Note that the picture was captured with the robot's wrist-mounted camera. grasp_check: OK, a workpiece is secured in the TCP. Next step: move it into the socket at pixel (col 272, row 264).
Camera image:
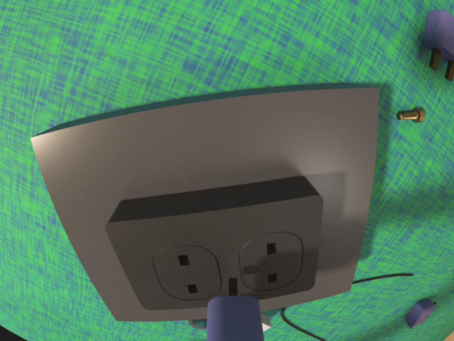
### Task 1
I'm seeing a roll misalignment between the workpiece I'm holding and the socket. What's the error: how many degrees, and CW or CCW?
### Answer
7° CW

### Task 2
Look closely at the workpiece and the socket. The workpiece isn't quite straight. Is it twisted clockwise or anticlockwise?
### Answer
clockwise

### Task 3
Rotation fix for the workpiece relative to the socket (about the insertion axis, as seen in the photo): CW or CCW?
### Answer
CCW

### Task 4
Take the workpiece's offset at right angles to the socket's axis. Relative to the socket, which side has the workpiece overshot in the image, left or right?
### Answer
Left

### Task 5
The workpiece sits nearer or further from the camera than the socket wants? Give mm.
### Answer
Further, 10.1 mm.

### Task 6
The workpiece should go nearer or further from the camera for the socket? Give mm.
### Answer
Nearer, 10.1 mm.

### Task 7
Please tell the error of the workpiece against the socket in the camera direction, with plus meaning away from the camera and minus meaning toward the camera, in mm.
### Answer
+10.1 mm

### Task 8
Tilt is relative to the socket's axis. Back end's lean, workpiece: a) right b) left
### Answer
b

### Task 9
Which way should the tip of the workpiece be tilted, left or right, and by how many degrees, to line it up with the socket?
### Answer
Left, 3 degrees
